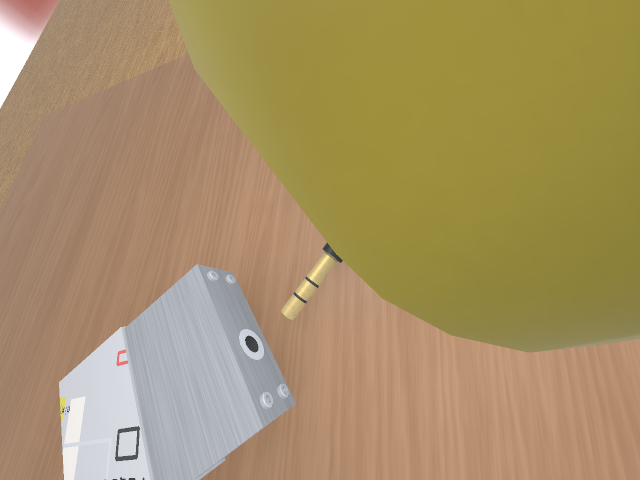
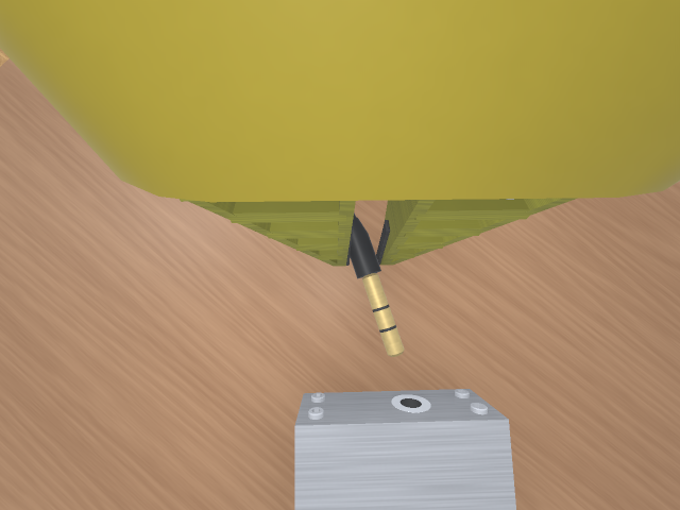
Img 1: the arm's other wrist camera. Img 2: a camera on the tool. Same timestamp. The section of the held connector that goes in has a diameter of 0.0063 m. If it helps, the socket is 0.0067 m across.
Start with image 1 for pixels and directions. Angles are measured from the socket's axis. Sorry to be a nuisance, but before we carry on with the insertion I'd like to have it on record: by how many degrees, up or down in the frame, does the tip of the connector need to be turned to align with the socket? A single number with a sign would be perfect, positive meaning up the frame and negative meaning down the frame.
+14°

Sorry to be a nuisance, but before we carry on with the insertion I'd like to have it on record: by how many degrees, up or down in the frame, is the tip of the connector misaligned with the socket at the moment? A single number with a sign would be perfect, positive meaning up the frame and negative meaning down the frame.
-14°

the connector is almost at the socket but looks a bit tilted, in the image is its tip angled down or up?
its tip is angled down.

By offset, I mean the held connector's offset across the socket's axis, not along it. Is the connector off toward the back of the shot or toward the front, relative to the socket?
Toward the back

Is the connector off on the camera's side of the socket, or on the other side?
the other side

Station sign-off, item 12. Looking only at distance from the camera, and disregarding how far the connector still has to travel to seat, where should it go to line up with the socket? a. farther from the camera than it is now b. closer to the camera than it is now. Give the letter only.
b

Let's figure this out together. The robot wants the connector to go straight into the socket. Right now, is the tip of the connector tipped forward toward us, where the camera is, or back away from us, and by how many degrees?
Forward toward us, 10 degrees.

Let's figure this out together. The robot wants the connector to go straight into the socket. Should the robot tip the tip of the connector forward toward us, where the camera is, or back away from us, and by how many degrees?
Back away from us, 10 degrees.

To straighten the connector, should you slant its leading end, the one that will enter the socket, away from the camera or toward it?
away
